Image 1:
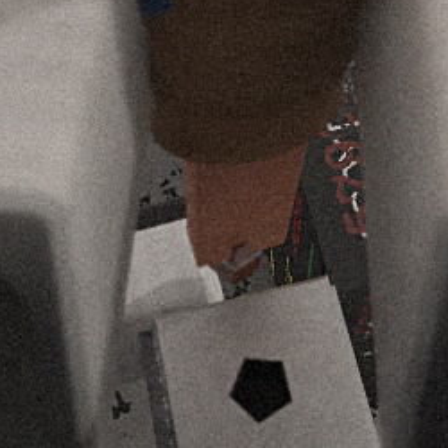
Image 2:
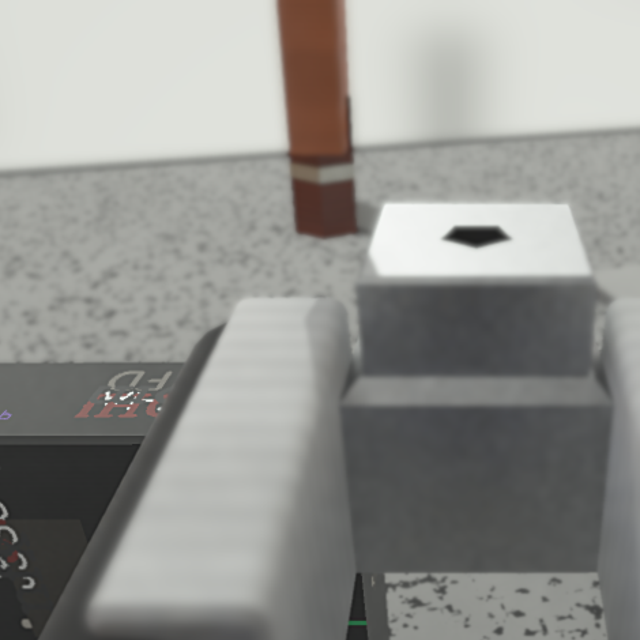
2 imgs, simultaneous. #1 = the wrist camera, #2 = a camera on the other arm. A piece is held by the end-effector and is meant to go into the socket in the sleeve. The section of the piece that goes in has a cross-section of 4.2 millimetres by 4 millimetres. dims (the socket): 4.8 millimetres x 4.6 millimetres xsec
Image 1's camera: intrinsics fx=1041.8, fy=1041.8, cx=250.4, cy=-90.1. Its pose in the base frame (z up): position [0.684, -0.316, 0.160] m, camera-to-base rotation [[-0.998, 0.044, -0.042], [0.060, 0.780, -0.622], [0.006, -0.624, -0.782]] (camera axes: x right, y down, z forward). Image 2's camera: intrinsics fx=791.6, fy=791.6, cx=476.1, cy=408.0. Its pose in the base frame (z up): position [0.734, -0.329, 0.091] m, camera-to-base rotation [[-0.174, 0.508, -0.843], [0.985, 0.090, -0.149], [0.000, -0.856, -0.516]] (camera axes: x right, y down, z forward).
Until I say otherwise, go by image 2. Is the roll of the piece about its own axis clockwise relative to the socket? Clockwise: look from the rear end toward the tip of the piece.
No
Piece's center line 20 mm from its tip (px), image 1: (243, 161)
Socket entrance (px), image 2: (476, 235)
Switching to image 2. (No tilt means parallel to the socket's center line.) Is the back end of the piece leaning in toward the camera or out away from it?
away
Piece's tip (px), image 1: (233, 260)
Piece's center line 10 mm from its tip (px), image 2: (317, 74)
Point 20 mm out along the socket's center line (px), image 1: (262, 304)
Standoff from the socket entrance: 0.3 mm
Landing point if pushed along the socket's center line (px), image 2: (327, 235)
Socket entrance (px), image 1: (261, 387)
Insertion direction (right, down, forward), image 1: [0.00, 0.62, 0.78]
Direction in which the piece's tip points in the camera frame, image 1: [-0.05, 0.61, 0.79]
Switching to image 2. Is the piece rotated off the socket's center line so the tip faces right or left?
Left
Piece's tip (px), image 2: (327, 231)
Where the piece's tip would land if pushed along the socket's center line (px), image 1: (233, 261)
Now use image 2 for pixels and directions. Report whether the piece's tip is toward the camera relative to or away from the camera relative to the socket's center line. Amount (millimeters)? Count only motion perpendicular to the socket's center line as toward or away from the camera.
1.1 mm away
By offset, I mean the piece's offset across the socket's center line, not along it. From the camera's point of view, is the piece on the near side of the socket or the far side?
The far side.
